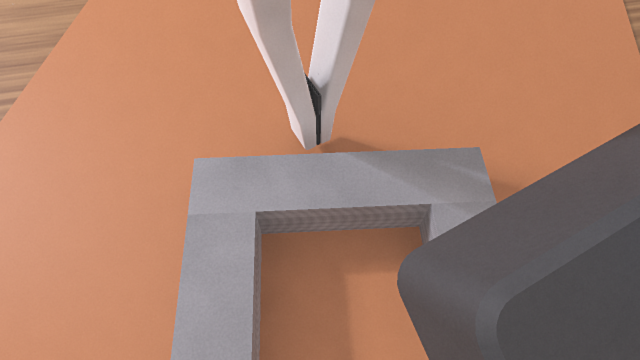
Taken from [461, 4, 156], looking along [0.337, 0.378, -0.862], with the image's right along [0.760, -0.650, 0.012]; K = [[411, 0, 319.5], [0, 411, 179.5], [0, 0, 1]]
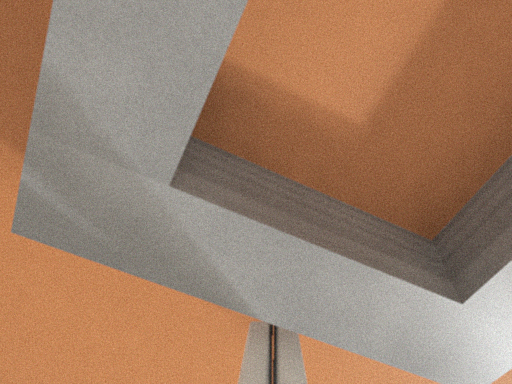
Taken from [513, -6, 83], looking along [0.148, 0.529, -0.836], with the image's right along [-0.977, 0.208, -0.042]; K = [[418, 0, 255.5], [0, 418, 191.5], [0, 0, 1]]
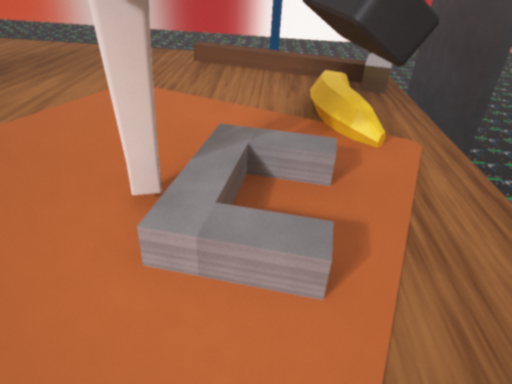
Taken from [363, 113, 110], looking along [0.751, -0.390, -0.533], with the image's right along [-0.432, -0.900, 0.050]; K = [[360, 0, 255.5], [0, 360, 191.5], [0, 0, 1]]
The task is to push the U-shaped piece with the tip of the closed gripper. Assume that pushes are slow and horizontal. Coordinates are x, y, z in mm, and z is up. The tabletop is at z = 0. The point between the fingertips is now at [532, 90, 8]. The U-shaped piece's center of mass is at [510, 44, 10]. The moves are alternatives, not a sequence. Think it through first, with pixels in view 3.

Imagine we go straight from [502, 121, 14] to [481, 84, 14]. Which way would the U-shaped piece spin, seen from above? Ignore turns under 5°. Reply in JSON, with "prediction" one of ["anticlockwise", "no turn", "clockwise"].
Center of mass: [244, 187]
Path: [85, 223] to [185, 232]
Looking along the push, its line passes 45 mm right of the center of mass.
Pushing on the right turns it counterclockwise.
Answer: {"prediction": "anticlockwise"}

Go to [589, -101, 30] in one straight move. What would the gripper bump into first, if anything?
Path of the gripper's tip: [146, 187] to [367, 86]
Height above the table: 8 mm to 30 mm
After 18 mm, a finger hits the U-shaped piece at [189, 161].
Answer: The U-shaped piece

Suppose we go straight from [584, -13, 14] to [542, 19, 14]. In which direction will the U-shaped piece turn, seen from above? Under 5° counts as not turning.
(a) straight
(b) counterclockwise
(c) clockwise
Center of mass: [244, 187]
Path: [274, 119] to [260, 149]
The line of the push goes through the center of mass.
That leaves almost no lever to turn it.
Answer: a
